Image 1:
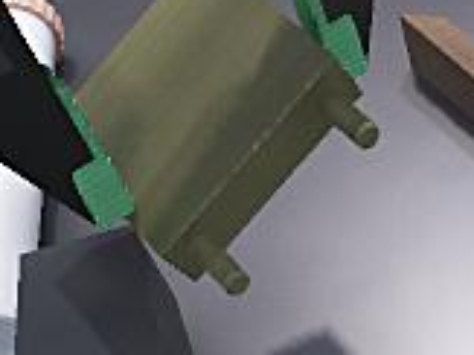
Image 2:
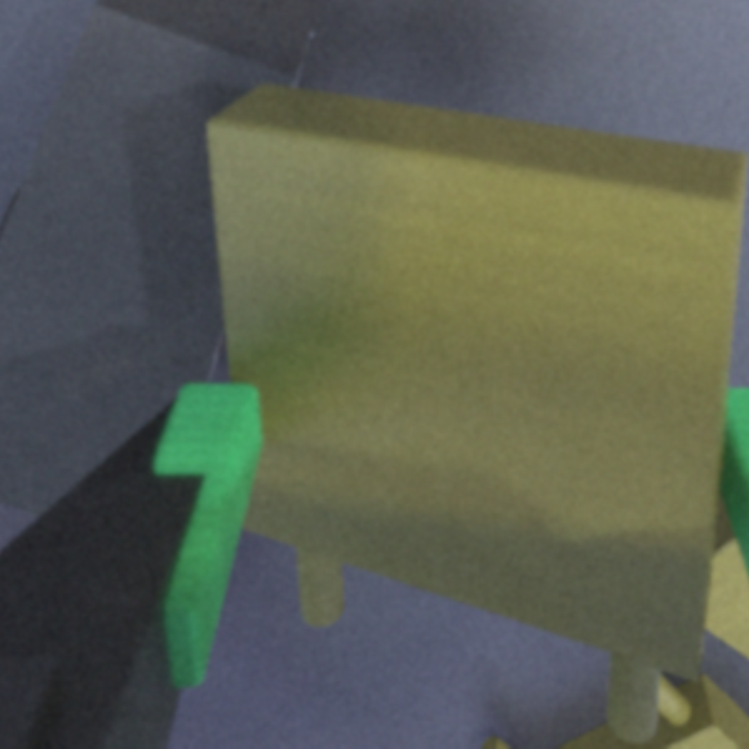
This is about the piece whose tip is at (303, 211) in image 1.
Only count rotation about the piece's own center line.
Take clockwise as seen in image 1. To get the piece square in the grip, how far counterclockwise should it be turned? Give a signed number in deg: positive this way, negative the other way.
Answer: -20
